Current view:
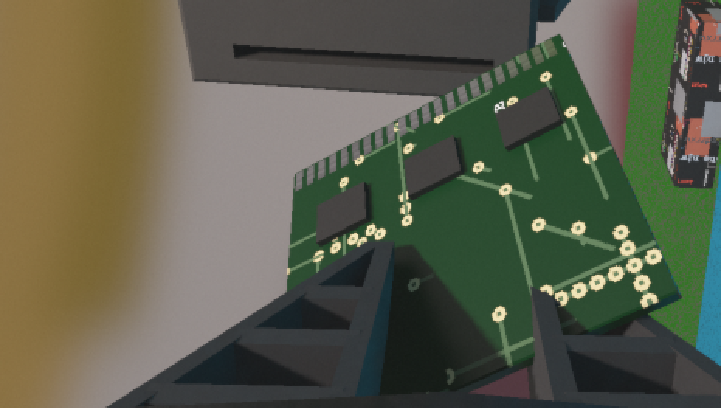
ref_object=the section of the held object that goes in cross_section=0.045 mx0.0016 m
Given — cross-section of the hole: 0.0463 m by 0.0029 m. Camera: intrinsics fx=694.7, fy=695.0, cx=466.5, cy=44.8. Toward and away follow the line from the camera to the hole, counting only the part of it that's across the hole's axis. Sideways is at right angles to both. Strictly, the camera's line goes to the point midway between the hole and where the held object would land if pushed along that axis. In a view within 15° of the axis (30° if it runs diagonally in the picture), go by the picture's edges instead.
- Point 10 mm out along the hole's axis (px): [347, 88]
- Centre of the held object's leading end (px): [424, 108]
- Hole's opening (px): [361, 59]
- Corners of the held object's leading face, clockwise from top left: [296, 172], [557, 33], [561, 41], [302, 178]
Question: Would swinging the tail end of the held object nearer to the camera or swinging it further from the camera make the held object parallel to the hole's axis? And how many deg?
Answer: Nearer, 3°
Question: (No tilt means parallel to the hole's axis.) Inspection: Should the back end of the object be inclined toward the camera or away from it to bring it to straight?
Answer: The back end should be inclined 3° toward the camera.
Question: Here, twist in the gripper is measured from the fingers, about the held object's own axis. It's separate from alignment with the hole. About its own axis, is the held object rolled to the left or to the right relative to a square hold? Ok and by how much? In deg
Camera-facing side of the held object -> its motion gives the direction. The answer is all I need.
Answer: Left, 30°
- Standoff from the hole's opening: 20 mm
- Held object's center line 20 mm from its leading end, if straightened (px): [399, 196]
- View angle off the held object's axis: 41°
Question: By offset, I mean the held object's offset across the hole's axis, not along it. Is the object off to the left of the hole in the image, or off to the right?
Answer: It's off to the right.
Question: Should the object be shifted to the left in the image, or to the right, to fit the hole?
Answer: It should be shifted to the left.
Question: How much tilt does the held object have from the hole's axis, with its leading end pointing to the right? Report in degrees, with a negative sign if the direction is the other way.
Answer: -16
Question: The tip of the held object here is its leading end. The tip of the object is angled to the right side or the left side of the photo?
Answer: It is angled to the left side.
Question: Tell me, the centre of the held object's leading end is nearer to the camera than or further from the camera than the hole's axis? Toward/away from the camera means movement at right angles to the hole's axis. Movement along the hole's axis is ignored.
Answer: Nearer
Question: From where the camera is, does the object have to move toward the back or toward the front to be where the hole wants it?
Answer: back
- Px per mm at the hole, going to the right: 5.8
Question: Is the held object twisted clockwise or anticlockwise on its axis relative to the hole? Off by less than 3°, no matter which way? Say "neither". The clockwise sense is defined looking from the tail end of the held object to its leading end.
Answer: Anticlockwise
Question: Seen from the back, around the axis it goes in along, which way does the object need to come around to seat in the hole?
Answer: Clockwise
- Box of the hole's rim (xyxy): [232, 44, 493, 74]
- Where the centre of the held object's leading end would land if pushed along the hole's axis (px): [441, 48]
